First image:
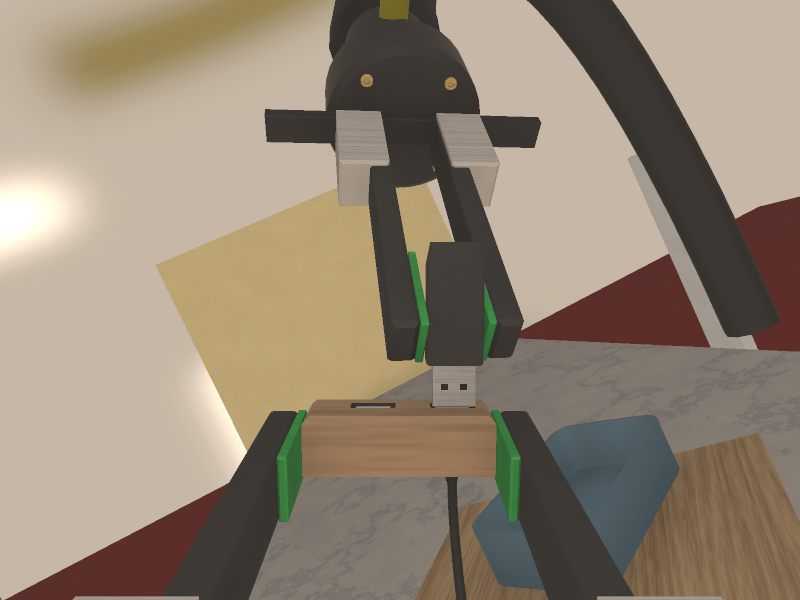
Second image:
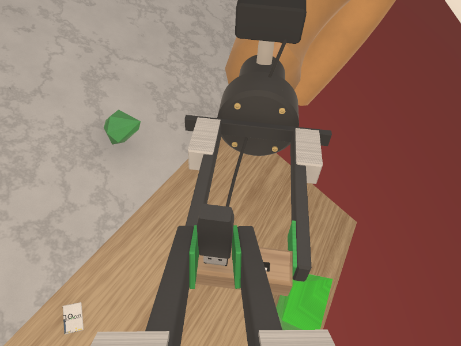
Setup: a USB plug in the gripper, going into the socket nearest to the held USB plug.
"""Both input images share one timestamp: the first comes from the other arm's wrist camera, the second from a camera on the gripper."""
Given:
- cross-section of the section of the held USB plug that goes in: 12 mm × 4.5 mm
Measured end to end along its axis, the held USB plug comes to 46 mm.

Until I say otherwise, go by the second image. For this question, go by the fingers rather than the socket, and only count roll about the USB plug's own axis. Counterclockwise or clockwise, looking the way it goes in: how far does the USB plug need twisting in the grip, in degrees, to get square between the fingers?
counterclockwise, 8 degrees
